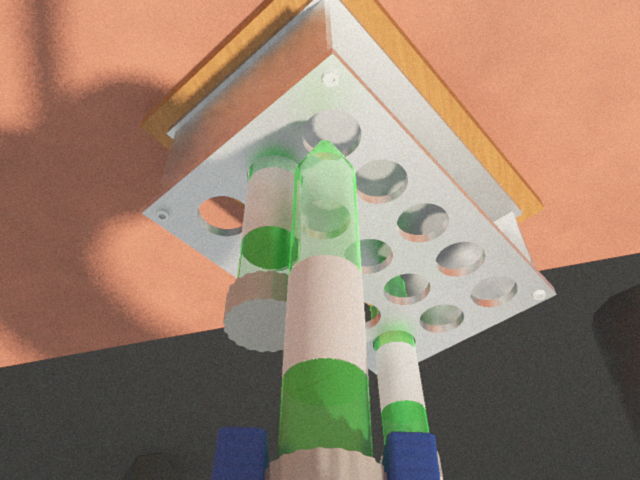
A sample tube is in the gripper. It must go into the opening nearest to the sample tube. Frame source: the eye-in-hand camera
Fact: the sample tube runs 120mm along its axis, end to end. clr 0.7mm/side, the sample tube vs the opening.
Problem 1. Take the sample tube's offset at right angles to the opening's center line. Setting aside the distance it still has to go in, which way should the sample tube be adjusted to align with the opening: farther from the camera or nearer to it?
Farther

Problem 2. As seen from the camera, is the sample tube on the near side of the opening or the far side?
near

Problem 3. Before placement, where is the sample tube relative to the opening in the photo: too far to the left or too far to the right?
It's too far to the left.
